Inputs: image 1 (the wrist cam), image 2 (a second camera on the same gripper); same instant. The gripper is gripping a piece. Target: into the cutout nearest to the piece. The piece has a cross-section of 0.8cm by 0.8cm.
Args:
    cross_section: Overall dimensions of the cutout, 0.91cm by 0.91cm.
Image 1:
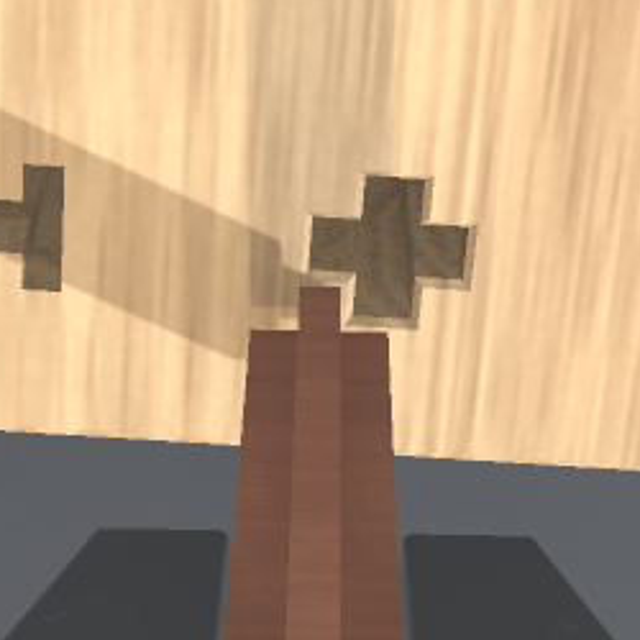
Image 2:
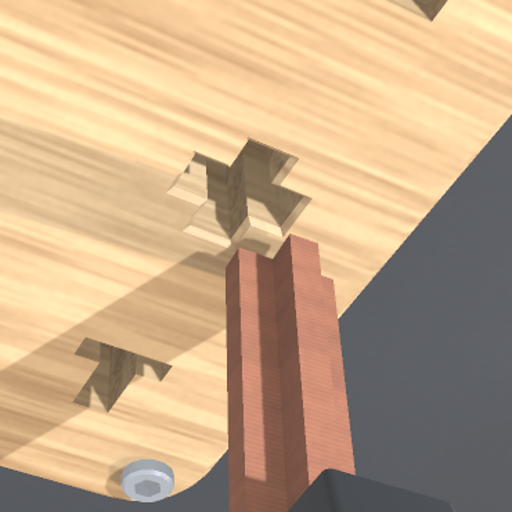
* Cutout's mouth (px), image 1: [388, 251]
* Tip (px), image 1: [318, 345]
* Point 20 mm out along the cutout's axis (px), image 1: [402, 426]
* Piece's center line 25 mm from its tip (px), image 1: [314, 581]
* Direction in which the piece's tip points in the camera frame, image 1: [0.01, -0.40, 0.92]
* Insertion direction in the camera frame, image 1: [0.00, -0.42, 0.91]
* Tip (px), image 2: [279, 270]
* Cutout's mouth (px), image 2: [239, 195]
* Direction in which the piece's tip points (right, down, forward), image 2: [0.00, -0.67, 0.74]
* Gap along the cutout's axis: 2 mm
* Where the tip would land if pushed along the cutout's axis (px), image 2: [277, 251]
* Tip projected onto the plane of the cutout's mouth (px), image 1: [318, 329]
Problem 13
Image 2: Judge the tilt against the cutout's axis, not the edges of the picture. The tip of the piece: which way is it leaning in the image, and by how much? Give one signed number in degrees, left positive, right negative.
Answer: -2°
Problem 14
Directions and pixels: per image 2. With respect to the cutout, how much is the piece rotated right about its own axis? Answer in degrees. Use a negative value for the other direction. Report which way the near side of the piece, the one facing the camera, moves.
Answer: -3
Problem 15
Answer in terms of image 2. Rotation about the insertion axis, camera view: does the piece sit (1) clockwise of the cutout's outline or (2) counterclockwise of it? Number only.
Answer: 2
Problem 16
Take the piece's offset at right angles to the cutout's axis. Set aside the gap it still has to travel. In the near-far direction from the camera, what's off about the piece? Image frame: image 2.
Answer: It's too far from the camera.
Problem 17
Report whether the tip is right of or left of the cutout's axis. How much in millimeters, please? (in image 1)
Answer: Left, 4 mm
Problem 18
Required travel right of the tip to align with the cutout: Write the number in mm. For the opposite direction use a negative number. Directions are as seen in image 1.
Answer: 4
